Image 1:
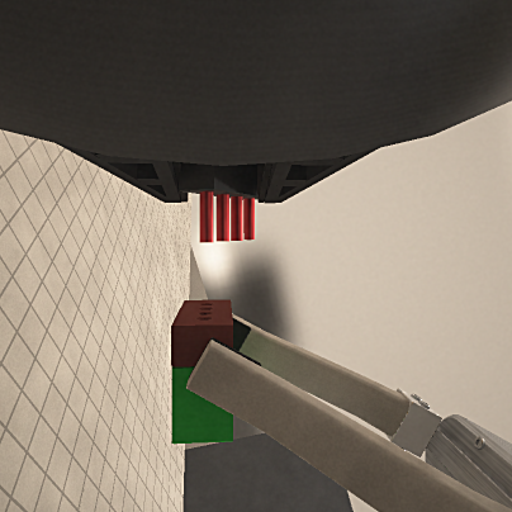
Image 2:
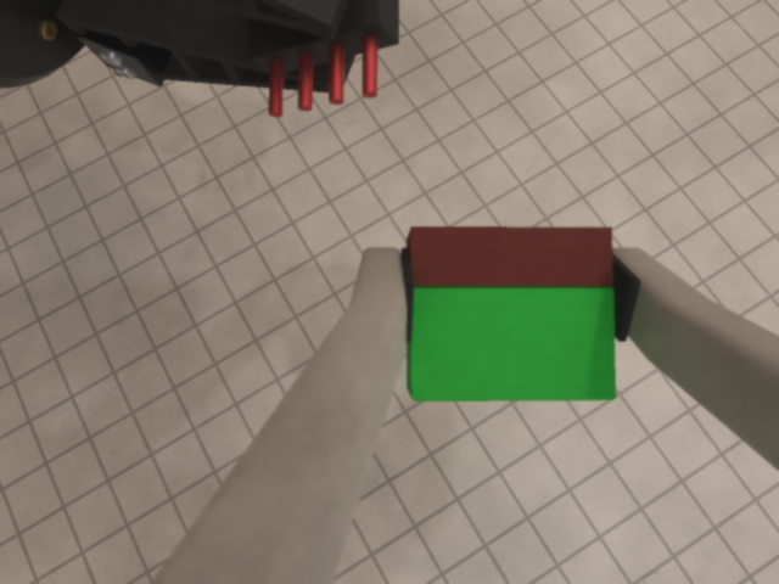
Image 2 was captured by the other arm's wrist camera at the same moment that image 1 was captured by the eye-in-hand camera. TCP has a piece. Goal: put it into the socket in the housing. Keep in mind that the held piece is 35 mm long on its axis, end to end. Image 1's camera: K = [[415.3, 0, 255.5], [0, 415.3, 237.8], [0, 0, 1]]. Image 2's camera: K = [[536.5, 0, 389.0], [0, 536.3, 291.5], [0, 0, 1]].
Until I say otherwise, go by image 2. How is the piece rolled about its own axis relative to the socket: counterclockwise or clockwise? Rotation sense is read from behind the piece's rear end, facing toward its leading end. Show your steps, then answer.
Across its leading end, its midline runs from (270, 115) to (375, 93)
Matched to the socket, that would run from (257, 104) to (382, 106)
So it's rolled about 28° clockwise
Answer: Clockwise
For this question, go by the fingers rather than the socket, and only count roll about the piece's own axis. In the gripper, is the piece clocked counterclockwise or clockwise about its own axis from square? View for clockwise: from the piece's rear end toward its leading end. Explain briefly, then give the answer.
Across its leading end, its midline runs from (270, 115) to (375, 93)
Square in the fingers, that would run from (257, 104) to (382, 106)
So it's rolled about 28° clockwise
Answer: Clockwise
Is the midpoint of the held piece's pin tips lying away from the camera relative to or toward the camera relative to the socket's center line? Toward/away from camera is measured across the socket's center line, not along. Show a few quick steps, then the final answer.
Image 2: leading end at (320, 105), socket at (501, 233)
Image 1: leading end at (230, 241), socket at (205, 310)
Let g be the gap along the axis, d the offset away from image 2's camera, and s the offset to the right in image 2
s ≈ -40.0 mm
In image 2 it looks 28.8 mm out along the axis: 0.99 g - 0.16 d - 0.03 s = 28.8
In image 1 it looks 6.3 mm across the axis (right is positive): -0.99 d + 0.11 s = 6.3
Solving: g = 26.1 mm, d = -10.8 mm
Answer: Toward
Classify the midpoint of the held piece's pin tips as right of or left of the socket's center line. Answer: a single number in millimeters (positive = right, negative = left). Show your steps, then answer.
Leading end at (320, 105), socket at (501, 233)
Gap along the axis ≈ 26.4 mm
Pushed straight in, it lands at (319, 227)
Its miss has a component of 181.6 px left
Scale that way ≈ 4.54 px/mm
Offset = 181.6 / 4.54 = 40.0 mm
Answer: -40.0
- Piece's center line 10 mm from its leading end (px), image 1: (230, 202)
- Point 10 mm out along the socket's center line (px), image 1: (205, 282)
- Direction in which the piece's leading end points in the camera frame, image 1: [0.00, 1.00, 0.03]
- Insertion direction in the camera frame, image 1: [0.00, 1.00, 0.03]
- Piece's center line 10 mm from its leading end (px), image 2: (320, 59)
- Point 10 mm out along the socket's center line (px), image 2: (501, 190)
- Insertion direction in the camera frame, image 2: [0.00, 1.00, -0.06]
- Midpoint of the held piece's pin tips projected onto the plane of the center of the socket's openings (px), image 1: (230, 342)
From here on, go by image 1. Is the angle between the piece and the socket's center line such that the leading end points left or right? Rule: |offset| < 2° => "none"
none
